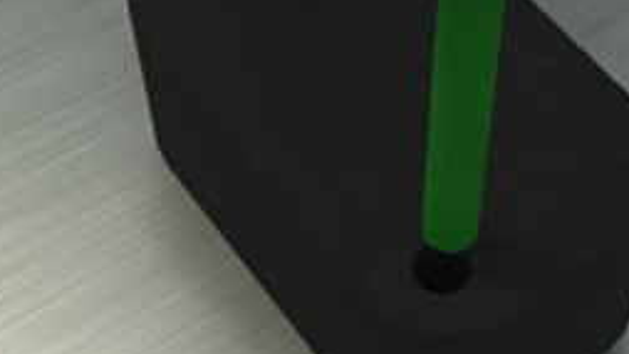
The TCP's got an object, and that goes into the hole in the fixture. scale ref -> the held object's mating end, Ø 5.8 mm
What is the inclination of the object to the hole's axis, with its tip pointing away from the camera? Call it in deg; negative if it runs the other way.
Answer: -6

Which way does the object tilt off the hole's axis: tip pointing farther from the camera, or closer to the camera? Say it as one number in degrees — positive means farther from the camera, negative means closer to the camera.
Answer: -6

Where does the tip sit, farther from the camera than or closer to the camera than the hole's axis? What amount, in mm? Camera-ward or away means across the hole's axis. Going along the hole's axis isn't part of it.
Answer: 3.3 mm farther

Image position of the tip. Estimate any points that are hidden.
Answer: (449, 229)

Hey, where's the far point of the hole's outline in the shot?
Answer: (443, 242)

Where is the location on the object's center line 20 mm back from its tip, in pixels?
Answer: (462, 97)

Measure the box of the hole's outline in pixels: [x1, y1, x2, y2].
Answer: [411, 242, 471, 294]

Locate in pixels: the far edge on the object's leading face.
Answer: (451, 208)

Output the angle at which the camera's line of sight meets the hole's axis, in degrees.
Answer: 30

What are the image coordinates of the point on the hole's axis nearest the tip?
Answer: (442, 256)

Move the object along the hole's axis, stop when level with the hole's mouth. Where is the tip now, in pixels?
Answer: (448, 240)
